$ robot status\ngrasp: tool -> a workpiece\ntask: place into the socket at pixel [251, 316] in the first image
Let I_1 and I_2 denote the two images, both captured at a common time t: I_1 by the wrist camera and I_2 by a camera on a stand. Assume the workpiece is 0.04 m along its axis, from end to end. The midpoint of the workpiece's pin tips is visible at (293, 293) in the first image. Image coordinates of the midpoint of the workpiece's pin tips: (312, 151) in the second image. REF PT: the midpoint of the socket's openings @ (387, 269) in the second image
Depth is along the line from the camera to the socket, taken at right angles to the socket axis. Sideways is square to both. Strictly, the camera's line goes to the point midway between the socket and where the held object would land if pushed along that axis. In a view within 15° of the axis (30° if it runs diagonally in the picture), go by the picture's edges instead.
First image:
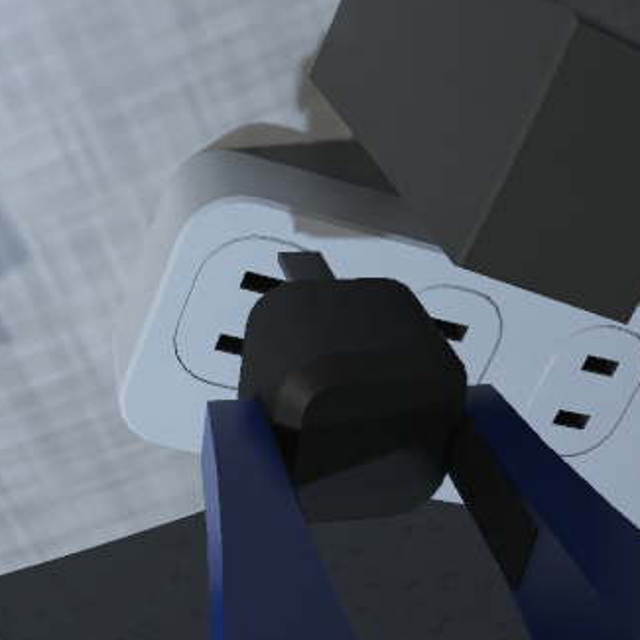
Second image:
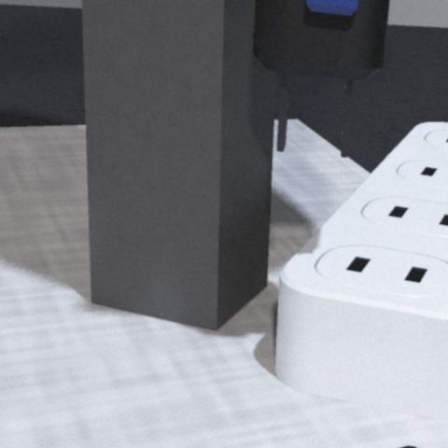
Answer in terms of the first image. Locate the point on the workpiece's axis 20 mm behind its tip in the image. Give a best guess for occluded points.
(329, 364)
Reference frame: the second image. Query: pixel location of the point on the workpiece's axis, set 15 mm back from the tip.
(318, 77)
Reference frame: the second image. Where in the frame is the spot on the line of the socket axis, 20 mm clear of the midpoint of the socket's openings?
(395, 180)
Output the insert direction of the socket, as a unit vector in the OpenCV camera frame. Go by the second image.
[-0.11, 0.91, 0.39]
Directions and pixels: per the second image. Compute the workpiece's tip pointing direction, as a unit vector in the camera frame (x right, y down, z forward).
[-0.12, 0.93, 0.35]
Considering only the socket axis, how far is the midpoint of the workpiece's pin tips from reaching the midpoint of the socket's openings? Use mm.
24.5 mm
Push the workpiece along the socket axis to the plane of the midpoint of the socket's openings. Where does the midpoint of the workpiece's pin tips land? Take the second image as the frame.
(306, 262)
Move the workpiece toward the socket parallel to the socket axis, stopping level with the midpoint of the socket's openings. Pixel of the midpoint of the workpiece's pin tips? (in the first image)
(263, 226)
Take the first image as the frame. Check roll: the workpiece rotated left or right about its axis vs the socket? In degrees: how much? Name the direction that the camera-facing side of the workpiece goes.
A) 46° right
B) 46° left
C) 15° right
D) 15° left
D
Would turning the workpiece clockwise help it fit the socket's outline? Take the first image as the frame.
Yes.
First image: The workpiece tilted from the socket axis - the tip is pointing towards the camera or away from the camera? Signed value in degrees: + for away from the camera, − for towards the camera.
-2
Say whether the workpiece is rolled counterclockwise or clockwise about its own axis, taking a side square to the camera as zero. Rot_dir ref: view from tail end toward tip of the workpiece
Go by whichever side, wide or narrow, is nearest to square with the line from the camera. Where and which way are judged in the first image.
Clockwise
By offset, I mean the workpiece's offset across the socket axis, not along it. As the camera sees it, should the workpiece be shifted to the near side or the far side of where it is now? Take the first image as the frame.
the far side
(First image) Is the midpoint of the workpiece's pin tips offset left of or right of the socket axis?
Right
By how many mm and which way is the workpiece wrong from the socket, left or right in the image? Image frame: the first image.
7.5 mm right
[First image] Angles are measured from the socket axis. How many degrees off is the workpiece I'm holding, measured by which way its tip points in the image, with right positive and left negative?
-2°
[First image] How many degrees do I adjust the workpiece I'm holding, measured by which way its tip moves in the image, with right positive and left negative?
2°
